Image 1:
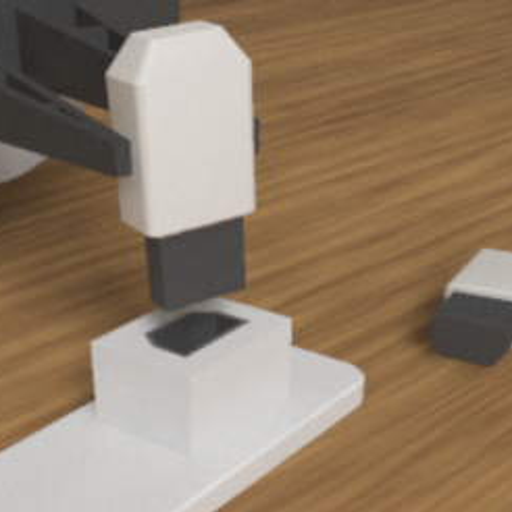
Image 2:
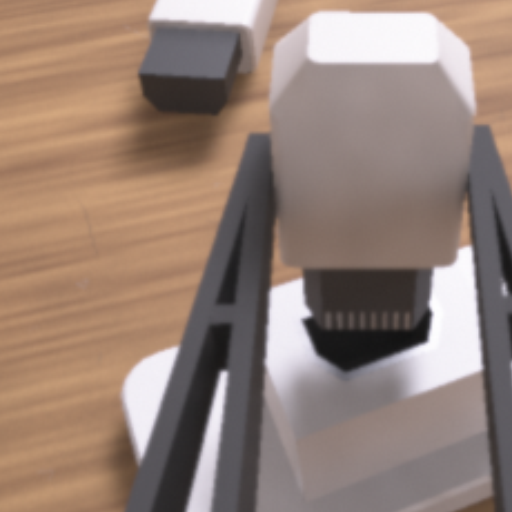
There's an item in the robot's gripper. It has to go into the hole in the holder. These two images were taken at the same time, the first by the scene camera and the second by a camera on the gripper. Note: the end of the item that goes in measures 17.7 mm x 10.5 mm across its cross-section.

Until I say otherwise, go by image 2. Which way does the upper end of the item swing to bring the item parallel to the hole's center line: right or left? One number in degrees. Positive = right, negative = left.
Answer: -2

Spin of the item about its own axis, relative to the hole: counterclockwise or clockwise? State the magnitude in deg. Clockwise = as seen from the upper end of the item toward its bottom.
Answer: 22° clockwise

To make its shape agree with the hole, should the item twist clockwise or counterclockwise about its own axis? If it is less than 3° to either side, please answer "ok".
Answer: counterclockwise

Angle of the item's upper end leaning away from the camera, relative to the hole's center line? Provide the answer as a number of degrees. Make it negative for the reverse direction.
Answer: 0

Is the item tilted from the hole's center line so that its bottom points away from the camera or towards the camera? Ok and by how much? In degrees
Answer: 0°

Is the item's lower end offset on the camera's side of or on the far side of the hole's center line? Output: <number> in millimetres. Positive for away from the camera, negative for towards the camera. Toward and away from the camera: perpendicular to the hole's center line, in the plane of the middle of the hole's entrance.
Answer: -0.5
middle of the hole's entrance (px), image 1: (192, 330)
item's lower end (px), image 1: (193, 292)
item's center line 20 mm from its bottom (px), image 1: (186, 191)
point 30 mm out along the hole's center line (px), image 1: (189, 179)
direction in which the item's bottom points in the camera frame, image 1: [0.08, 0.82, 0.57]
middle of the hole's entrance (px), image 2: (373, 327)
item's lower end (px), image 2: (367, 298)
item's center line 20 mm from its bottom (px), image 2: (369, 204)
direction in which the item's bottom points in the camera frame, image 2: [-0.04, 0.72, 0.70]
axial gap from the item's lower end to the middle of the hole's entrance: 7.8 mm
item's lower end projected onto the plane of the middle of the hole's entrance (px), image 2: (369, 331)
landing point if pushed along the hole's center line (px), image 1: (193, 328)

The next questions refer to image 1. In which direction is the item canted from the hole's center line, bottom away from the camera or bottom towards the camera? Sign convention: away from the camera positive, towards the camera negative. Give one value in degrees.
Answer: +1
